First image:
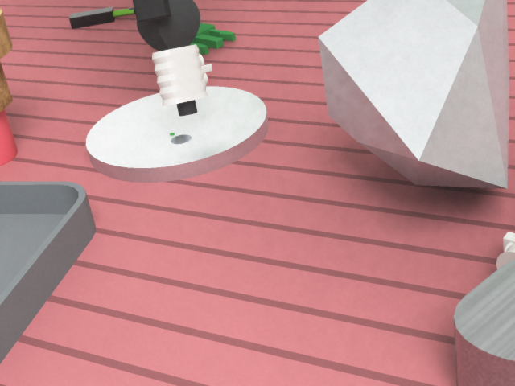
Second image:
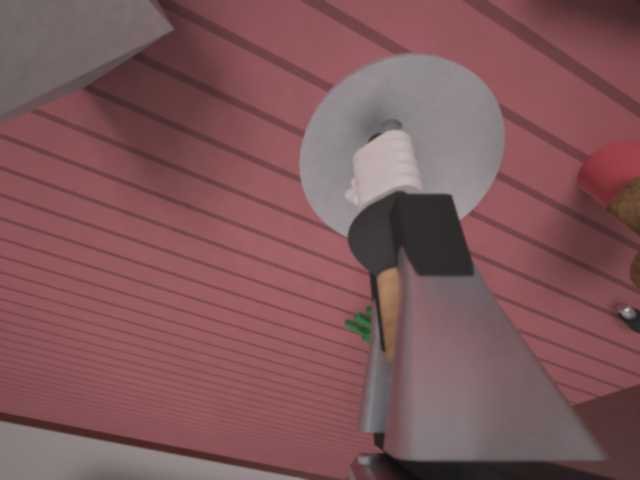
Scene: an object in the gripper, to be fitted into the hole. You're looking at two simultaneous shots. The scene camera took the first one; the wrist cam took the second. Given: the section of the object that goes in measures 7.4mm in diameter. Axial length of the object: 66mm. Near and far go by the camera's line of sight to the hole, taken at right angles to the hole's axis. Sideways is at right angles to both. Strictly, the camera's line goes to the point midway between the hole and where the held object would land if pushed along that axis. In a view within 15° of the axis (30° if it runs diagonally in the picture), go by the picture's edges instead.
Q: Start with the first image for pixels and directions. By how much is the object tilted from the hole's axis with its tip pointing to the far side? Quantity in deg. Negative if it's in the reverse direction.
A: -20
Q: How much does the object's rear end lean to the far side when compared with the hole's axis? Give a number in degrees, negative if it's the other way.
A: 20
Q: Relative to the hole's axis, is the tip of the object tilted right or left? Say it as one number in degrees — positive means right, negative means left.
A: 0
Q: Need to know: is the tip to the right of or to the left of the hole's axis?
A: Right
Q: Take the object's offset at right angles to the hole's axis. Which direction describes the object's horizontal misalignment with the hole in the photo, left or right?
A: Right
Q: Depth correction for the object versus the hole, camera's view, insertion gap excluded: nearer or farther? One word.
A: farther
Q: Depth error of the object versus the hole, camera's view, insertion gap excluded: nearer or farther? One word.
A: nearer
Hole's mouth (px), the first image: [181, 139]
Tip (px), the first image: [188, 114]
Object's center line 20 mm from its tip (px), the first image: [177, 63]
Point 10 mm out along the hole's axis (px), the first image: [176, 116]
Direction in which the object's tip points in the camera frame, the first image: [0.20, 0.97, 0.16]
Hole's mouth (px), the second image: [390, 131]
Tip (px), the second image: [378, 142]
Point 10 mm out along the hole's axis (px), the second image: [394, 141]
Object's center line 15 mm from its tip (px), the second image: [384, 175]
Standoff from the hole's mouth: 1.03 cm
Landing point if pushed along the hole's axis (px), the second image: [376, 131]
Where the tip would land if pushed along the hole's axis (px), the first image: [193, 137]
